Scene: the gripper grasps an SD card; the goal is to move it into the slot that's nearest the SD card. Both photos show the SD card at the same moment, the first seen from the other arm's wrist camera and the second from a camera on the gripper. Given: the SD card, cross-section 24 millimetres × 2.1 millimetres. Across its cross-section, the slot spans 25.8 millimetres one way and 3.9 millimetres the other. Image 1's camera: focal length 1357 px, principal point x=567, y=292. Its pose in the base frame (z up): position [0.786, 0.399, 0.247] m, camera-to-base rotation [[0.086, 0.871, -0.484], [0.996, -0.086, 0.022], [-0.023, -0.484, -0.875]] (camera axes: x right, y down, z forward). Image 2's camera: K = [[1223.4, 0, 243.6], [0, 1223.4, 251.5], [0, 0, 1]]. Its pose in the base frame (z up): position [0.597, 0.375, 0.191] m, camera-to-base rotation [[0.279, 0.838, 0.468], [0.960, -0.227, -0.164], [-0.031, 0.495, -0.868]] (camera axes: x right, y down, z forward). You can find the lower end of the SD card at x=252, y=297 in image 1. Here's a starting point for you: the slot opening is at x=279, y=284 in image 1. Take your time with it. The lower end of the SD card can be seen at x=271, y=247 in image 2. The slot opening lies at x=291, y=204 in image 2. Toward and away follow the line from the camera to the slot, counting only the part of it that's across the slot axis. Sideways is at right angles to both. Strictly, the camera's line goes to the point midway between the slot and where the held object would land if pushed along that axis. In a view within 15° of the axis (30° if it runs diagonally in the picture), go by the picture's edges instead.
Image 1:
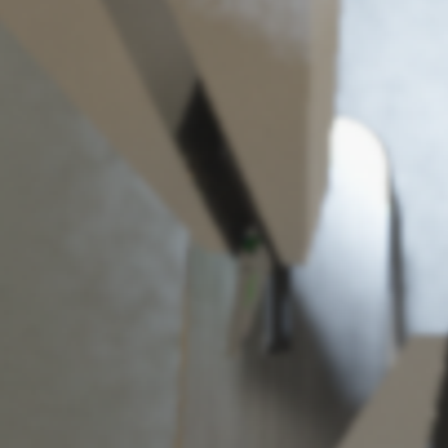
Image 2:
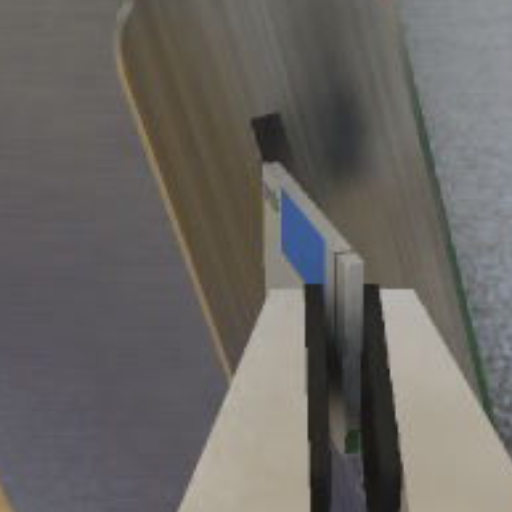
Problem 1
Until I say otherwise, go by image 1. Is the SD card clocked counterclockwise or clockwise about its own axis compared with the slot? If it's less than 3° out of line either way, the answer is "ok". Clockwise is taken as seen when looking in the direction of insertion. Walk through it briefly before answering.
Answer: Across its leading end, its midline runs from x=246, y=295 to x=258, y=299
Matched to the slot, that would run from x=246, y=297 to x=259, y=297
So it's rolled about 15° clockwise
So: clockwise
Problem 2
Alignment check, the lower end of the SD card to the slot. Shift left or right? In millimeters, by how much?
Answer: right, 4.9 mm
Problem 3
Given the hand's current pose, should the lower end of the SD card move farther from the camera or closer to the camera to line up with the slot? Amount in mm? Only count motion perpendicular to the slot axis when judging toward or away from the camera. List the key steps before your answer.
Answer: Image 1: leading end at x=252, y=297, slot at x=279, y=284
Image 2: leading end at x=271, y=247, slot at x=291, y=204
Let g be the gap along the axis, d the offset away from image 1's camera, and s the offset to the right in image 1
s ≈ -4.9 mm
In image 1 it looks -0.3 mm out along the axis: 0.53 g + 0.85 d + 0.02 s = -0.3
In image 2 it looks 5.7 mm out along the axis: 0.46 g - 0.71 d - 0.53 s = 5.7
Solving: g = 3.3 mm, d = -2.3 mm
So: farther, 2.3 mm
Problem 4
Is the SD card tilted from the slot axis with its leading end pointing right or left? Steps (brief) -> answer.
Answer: Leading end at x=252, y=297
10 mm back along its center line: x=258, y=267
If it were straight, that would be at x=238, y=267
The difference has a component of 18.1 px right
At about 6.38 px/mm, that's 18.1 / 6.38 = 2.8 mm
Its rear end leans asin(2.8 / 10) = 16° that way, so its leading end points left
So: left
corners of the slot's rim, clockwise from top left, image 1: x=269, y=221, x=291, y=219, x=289, y=350, x=266, y=353
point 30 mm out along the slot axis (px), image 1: x=237, y=187
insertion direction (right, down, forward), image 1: [0.02, 0.48, 0.87]
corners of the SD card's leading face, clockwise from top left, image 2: x=262, y=163, x=278, y=161, x=280, y=327, x=265, y=329
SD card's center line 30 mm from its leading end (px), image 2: x=347, y=355
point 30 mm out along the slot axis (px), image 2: x=291, y=329
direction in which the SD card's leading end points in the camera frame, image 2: [-0.26, -0.40, 0.88]
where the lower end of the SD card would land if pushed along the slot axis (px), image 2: x=271, y=236
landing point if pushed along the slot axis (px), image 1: x=257, y=306
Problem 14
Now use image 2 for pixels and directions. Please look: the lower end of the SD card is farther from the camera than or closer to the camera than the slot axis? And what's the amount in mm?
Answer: farther, 4.8 mm
